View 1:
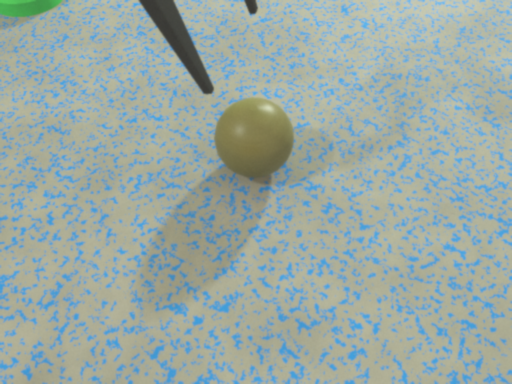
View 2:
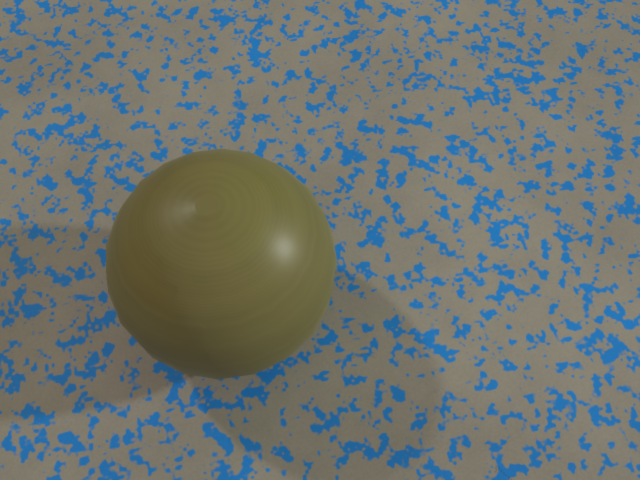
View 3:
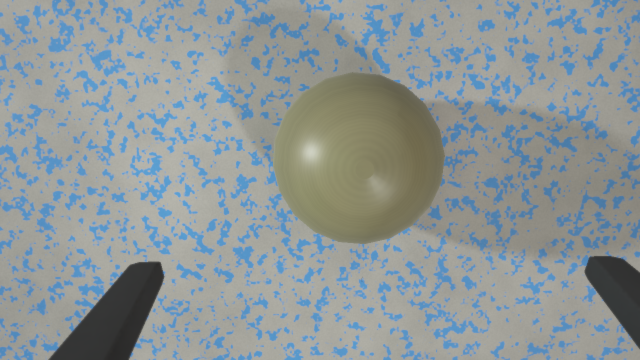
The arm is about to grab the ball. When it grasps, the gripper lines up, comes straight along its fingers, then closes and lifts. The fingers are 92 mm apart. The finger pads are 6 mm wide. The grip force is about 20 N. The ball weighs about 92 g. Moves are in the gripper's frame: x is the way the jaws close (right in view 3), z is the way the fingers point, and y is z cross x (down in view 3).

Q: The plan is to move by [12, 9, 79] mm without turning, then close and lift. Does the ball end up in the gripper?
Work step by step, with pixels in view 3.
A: Open fingertips: [263, 153] and [504, 149]
Their height above the table: 39 mm
Way in: clear.
The fingers overlap it by 29 mm from their tips.
Width at the pads: 64 mm
Once gripped, the pads press on it about 15° from head-on.
Weight: about 92 g
Center of mass: [357, 158]
The pads can hold that.
Answer: Yes.
